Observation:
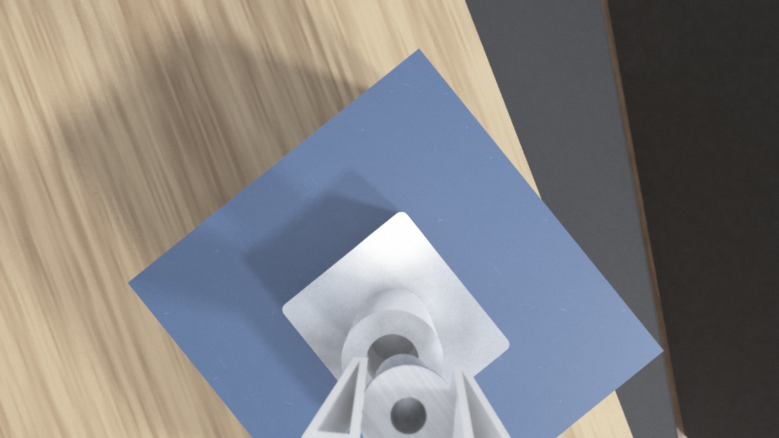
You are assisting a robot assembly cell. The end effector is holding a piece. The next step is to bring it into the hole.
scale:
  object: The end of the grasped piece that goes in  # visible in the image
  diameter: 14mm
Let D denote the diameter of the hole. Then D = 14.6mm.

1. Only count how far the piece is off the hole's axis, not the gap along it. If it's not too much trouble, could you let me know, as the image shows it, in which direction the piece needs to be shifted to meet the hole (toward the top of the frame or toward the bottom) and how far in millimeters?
Toward the top of the frame, 0.8 mm
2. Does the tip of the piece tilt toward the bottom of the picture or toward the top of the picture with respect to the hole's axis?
down
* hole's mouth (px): (392, 360)
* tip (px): (403, 383)
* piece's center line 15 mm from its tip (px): (405, 400)
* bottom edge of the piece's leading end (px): (403, 413)
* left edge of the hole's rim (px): (365, 360)
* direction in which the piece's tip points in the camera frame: [-0.03, 0.07, 1.00]
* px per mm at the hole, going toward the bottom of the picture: 3.7
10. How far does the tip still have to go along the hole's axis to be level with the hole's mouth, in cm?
Unclear when looking along the axis: probably 0.70 to 2.30 cm. A look from the side would help.
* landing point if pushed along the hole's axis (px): (402, 363)
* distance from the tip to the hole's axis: 0.27 cm
